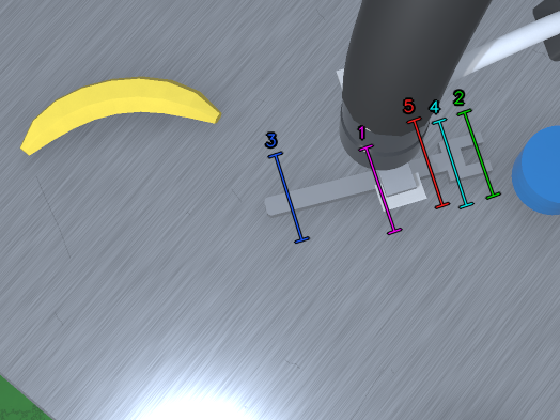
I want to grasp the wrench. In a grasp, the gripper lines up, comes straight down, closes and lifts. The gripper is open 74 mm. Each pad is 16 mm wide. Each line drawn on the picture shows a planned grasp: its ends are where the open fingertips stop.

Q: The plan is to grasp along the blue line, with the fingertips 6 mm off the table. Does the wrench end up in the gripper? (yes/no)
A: yes
